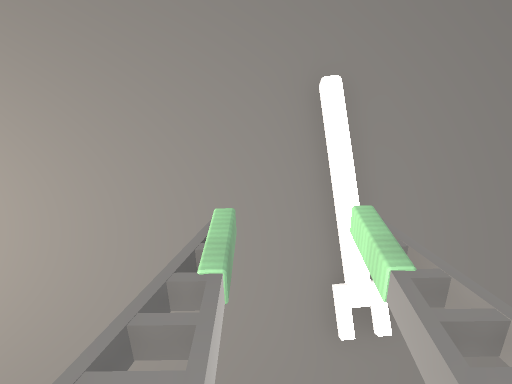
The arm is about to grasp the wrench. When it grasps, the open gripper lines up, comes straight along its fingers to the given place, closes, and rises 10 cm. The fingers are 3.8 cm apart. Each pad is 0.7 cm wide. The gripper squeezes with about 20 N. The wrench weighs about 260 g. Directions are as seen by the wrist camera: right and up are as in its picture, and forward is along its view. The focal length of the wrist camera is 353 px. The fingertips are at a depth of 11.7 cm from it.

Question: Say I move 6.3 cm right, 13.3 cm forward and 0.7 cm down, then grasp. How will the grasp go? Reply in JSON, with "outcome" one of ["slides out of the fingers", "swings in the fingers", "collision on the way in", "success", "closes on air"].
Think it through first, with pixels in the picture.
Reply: Open fingertips: (335, 216) and (389, 215)
Their height above the table: 1.4 cm
Way in: clear.
Between the pads: nothing. They close 0.3 cm short of it.
Answer: {"outcome": "closes on air"}
